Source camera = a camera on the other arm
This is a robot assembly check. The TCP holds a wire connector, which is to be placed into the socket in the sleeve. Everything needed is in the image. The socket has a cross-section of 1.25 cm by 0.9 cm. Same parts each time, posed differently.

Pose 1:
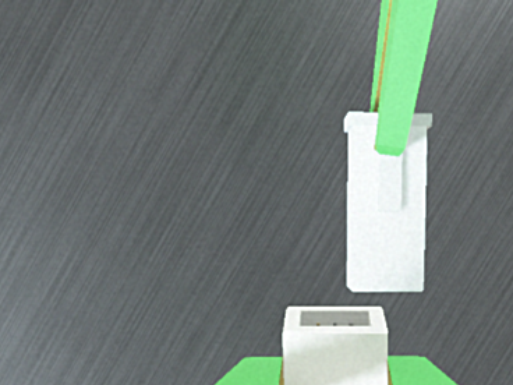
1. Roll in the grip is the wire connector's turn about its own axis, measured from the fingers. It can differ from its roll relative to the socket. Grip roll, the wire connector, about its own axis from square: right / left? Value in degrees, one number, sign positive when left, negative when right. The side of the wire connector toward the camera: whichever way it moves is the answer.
-3
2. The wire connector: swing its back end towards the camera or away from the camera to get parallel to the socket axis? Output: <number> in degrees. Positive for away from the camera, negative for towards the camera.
-11
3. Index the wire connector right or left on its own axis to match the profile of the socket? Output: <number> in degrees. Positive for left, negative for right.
3
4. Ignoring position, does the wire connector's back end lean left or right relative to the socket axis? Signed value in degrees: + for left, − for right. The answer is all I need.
0
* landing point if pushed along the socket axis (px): (383, 323)

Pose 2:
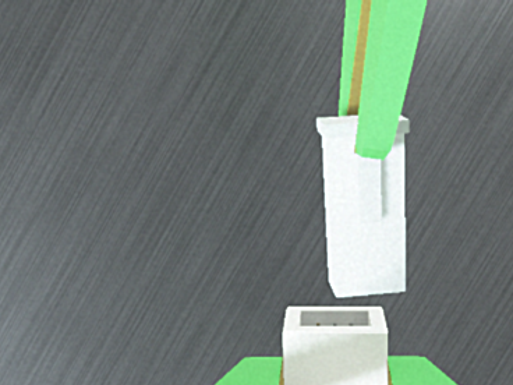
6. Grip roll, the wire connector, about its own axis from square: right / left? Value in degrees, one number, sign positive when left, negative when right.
0
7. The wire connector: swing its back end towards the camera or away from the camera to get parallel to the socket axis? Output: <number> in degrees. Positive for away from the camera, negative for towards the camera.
4
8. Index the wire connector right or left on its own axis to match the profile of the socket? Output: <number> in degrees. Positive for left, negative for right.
7
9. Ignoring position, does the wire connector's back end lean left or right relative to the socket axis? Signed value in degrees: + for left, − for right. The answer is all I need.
2
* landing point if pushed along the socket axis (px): (365, 317)

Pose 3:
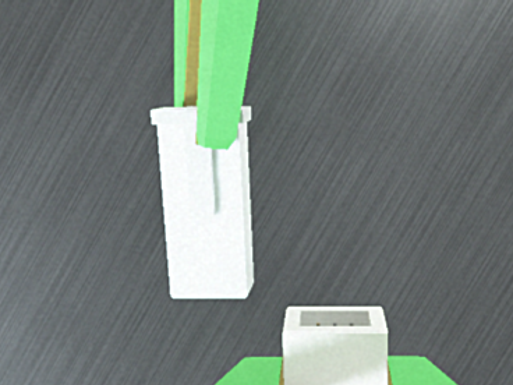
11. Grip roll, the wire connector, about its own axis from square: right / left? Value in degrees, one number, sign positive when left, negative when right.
21
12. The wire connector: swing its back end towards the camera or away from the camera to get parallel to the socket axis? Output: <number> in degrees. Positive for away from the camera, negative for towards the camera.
0
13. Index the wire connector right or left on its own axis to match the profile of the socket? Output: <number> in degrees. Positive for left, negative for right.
-2
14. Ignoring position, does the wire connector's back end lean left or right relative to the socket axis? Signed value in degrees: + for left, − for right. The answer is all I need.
1
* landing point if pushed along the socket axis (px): (216, 335)

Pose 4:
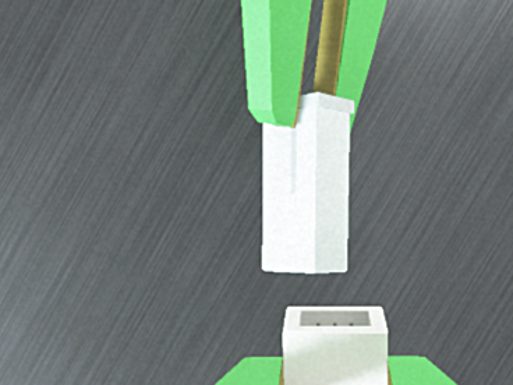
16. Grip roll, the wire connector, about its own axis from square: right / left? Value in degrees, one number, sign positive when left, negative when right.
12
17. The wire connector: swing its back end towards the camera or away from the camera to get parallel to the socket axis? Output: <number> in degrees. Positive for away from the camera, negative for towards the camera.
-13
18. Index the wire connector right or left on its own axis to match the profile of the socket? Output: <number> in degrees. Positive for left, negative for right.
-41
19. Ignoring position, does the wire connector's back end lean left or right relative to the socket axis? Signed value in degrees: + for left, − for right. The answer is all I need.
-1
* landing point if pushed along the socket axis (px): (305, 318)

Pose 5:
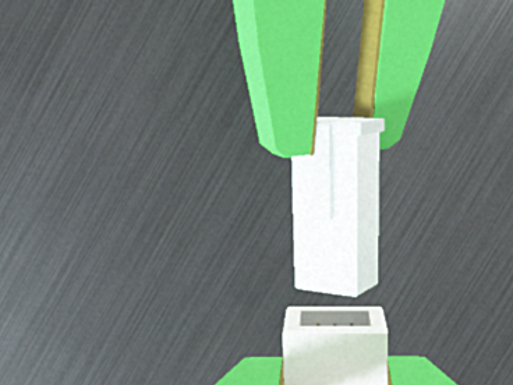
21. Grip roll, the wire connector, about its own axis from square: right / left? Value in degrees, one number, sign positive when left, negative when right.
-22
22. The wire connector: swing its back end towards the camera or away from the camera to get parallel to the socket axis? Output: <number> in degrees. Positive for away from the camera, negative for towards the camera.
0
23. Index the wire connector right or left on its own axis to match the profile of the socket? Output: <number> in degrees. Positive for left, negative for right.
-29
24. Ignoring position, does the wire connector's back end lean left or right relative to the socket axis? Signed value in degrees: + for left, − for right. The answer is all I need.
1
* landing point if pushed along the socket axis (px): (336, 315)

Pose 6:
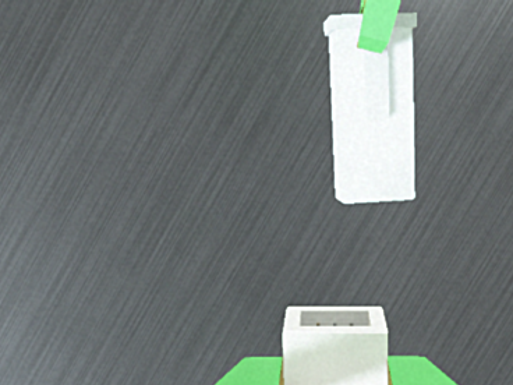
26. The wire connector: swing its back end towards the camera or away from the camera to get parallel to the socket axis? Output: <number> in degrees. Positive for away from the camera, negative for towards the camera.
-4
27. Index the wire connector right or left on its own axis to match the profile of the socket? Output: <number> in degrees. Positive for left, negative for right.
7
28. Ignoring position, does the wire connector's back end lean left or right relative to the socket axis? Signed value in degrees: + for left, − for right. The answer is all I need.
2
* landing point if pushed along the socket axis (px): (372, 317)

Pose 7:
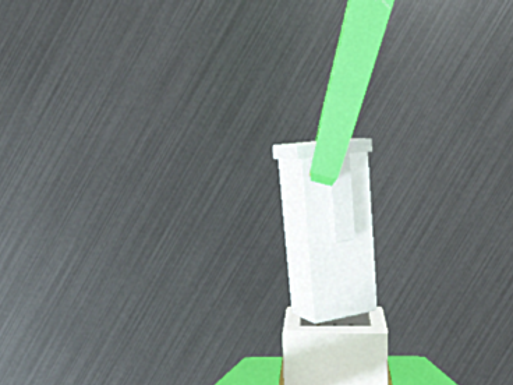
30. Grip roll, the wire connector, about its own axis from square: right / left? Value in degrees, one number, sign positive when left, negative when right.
-28
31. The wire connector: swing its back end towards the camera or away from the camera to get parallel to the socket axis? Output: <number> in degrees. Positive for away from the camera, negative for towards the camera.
-3
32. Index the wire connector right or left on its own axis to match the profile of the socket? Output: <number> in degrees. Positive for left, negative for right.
28
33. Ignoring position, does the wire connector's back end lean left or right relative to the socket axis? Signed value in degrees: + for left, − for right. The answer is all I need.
4
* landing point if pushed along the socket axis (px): (334, 323)

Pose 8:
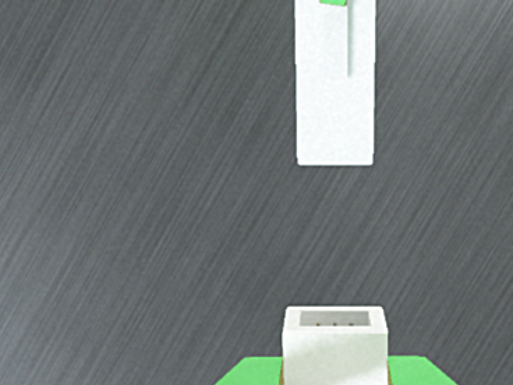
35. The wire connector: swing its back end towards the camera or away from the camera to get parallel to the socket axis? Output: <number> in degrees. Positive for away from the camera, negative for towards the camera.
0
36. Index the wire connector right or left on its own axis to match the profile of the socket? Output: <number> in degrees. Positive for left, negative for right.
0
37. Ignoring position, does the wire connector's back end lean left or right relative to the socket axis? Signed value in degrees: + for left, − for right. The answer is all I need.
0
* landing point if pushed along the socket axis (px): (334, 318)
